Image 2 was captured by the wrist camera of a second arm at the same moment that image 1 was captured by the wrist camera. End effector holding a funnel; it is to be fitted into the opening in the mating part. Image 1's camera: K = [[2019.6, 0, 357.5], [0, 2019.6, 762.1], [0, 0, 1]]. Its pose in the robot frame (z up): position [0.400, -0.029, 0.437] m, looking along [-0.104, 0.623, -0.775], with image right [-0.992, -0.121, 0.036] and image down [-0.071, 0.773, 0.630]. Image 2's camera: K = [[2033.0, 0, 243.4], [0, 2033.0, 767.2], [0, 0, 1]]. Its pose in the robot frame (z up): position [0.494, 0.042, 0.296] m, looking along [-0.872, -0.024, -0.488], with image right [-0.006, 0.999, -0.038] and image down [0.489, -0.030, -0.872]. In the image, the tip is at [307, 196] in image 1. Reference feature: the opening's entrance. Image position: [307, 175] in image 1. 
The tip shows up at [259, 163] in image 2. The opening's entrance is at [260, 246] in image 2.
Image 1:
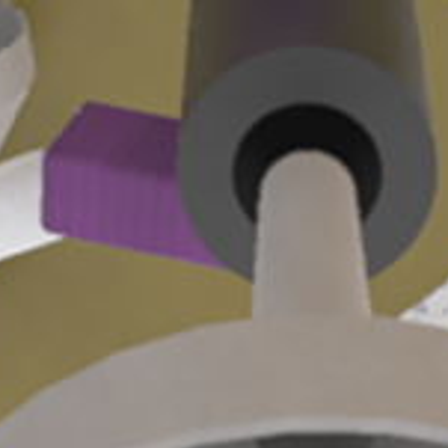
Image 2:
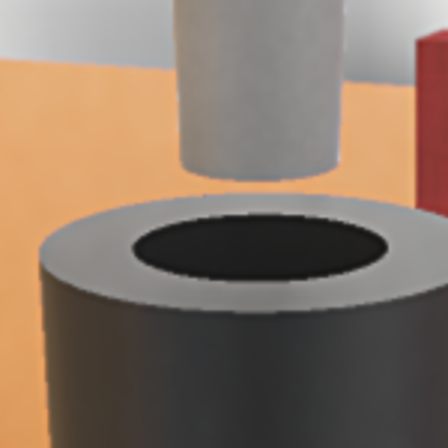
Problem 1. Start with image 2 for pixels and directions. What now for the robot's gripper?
It's lined up and straight, so guide it straight in.
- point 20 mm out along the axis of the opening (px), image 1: [310, 284]
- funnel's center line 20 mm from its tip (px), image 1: [311, 309]
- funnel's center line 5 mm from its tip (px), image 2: [259, 59]
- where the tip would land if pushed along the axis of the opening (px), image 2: [260, 246]
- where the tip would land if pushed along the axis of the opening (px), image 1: [307, 175]
